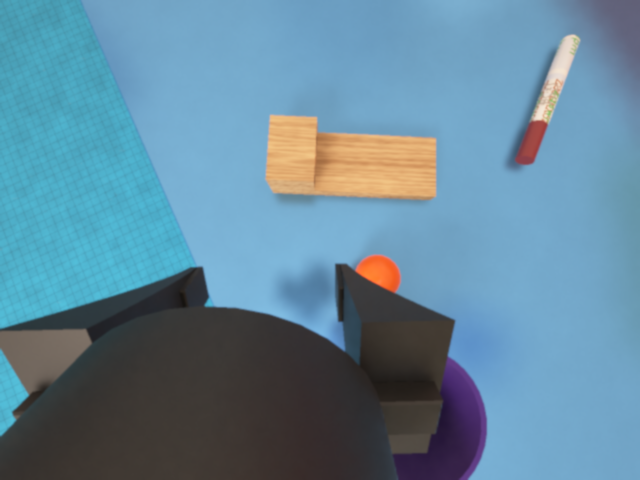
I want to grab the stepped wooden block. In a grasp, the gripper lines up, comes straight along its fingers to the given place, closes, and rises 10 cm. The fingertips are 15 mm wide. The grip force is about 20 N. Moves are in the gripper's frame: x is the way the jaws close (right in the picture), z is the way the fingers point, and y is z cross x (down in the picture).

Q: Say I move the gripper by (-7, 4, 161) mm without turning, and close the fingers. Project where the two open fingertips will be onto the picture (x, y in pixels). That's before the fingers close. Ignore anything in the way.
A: (259, 194) and (316, 193)

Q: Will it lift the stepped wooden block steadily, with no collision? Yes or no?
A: No

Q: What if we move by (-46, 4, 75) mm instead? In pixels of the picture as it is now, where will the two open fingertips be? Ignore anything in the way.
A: (178, 228) and (259, 226)

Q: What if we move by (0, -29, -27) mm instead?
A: (156, 247) and (341, 243)
